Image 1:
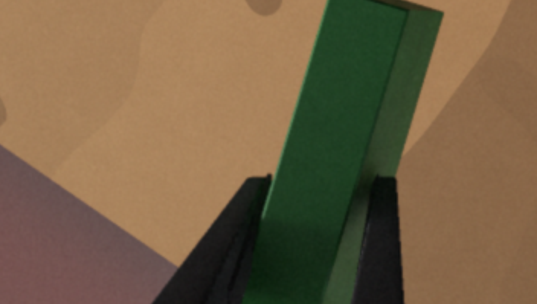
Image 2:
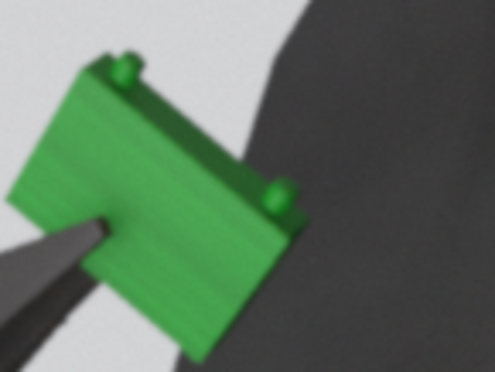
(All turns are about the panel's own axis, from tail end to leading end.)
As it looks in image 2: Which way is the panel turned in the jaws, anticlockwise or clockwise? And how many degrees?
Anticlockwise, 17°
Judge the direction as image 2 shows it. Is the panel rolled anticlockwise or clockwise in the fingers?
Anticlockwise
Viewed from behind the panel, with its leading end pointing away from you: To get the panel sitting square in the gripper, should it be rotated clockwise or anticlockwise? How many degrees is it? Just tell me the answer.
Anticlockwise, 17°
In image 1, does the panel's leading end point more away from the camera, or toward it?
Away
